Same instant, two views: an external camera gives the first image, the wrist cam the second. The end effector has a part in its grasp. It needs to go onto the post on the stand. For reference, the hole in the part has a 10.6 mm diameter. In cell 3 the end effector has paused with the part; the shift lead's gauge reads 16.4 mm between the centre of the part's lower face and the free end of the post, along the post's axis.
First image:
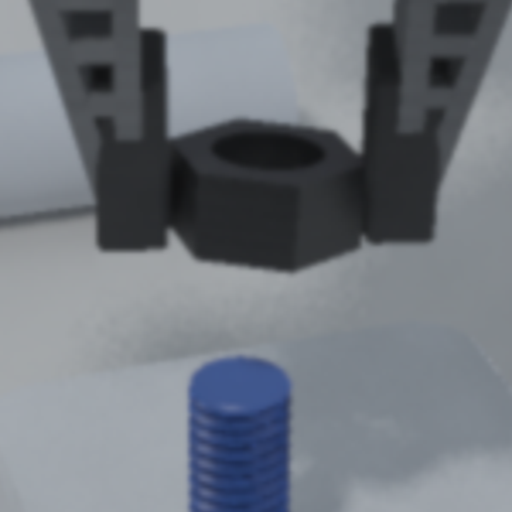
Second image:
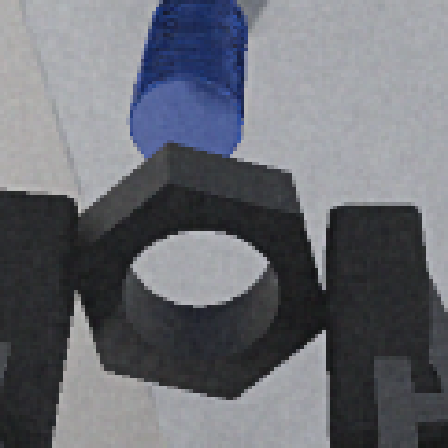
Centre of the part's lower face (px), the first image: (262, 237)
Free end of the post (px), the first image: (239, 380)
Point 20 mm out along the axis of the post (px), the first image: (239, 192)
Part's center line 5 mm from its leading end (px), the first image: (266, 186)
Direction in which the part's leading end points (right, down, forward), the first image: [-0.07, 0.96, 0.26]
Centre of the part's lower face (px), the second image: (198, 246)
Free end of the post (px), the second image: (184, 127)
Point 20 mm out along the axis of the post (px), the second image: (167, 247)
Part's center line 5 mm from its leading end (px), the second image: (200, 275)
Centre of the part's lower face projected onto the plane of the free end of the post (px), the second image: (208, 149)
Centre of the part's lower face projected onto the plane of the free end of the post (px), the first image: (262, 391)
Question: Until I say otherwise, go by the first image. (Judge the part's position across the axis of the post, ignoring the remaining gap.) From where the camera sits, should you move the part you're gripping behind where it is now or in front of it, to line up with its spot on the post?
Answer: Behind
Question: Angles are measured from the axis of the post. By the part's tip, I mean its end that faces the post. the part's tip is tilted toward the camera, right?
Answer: yes
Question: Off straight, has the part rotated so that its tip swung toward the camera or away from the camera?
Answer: Toward the camera
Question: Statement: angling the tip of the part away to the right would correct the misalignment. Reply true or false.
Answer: true
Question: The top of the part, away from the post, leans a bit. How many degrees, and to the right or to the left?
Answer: 3.4° to the right
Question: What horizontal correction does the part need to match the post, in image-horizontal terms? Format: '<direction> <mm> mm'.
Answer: left 2.2 mm
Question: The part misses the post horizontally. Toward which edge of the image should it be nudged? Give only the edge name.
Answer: left
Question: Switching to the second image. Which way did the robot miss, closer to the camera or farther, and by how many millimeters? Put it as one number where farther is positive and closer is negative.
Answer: +1.9 mm
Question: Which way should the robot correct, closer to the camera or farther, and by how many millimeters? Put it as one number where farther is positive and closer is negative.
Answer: -1.9 mm
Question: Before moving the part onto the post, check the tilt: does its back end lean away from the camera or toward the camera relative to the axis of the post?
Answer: Toward
